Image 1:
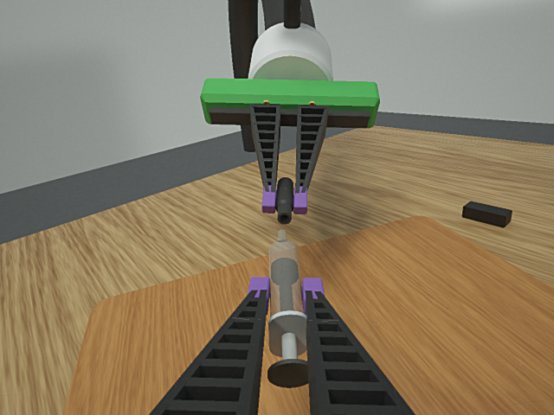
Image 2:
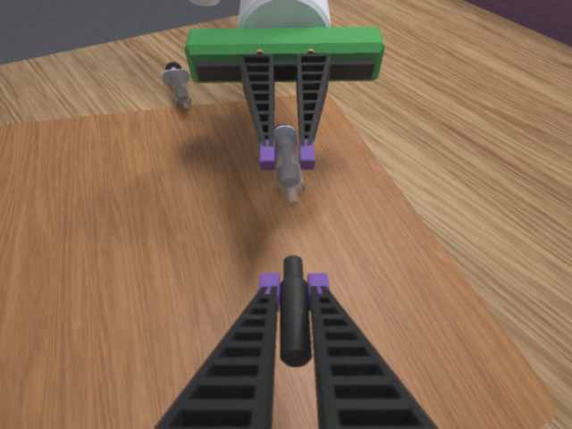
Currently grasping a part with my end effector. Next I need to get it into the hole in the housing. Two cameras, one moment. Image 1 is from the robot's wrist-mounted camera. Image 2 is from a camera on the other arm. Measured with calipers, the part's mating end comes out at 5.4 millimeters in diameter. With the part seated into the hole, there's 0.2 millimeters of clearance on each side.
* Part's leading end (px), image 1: x=281, y=232
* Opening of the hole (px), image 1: x=284, y=218
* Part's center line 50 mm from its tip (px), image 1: x=287, y=313
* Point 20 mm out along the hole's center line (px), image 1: x=283, y=238
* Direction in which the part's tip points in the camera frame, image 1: [-0.04, -0.59, 0.81]
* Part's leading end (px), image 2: x=293, y=204
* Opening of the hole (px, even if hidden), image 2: x=292, y=261
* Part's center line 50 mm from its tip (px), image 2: x=285, y=154
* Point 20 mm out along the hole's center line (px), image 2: x=291, y=229
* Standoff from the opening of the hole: 27.6 mm
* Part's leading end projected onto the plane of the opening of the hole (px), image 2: x=295, y=247
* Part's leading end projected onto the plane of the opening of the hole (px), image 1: x=282, y=205
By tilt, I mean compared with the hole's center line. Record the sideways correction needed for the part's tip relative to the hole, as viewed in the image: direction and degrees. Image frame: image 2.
Left, 4°
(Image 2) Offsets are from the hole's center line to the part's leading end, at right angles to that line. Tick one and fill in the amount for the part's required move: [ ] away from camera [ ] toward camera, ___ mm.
Away from camera, 9.3 mm
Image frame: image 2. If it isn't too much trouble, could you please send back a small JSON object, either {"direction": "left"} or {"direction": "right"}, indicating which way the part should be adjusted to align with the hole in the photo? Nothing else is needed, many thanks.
{"direction": "left"}
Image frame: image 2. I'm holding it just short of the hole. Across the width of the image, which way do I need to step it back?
To the left.
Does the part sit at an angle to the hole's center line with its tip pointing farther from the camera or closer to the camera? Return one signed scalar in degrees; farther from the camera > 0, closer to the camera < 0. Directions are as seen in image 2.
-5
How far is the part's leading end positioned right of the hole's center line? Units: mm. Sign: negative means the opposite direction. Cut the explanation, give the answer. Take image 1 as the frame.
-1.1
